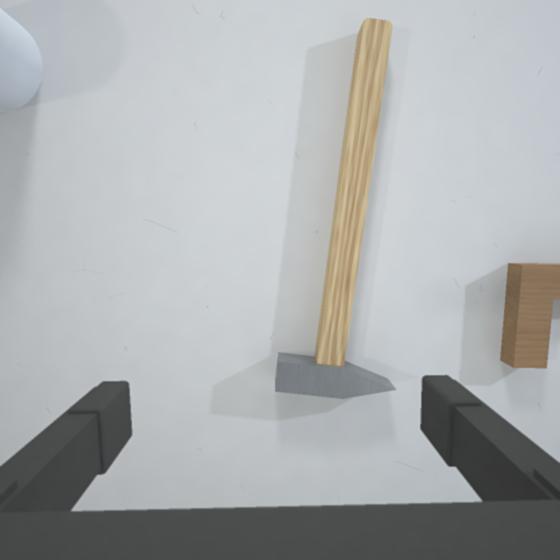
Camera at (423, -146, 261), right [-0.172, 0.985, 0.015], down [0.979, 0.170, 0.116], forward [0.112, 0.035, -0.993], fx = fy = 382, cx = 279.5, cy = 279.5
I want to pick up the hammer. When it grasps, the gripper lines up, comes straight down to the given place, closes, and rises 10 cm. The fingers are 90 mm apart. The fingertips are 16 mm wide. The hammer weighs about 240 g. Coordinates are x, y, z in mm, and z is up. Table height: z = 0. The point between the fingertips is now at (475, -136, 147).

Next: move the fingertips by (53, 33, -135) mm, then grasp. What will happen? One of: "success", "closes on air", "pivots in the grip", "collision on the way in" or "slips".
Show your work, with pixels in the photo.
Open fingertips: (243, 400) and (375, 397)
Their height above the table: 12 mm
Way in: a finger hits the hammer at (391, 390).
Answer: collision on the way in

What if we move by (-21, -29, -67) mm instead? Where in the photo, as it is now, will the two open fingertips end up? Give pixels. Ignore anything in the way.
(129, 294) and (318, 291)

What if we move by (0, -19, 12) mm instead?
(46, 418) and (371, 411)
